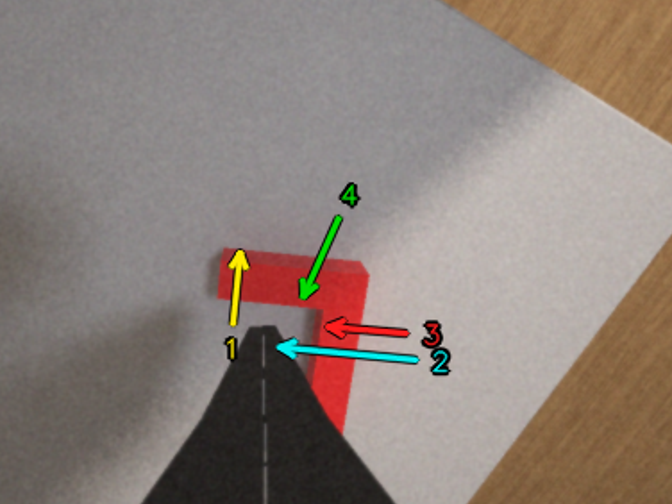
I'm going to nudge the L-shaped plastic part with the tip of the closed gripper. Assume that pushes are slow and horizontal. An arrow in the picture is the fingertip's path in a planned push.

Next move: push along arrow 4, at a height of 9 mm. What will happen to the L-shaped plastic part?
It slides, and turns counterclockwise by about 10° (seen from above).

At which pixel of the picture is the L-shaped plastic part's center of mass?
(311, 322)

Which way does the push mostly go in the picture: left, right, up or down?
down

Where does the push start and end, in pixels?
From (338, 218) to (303, 296)
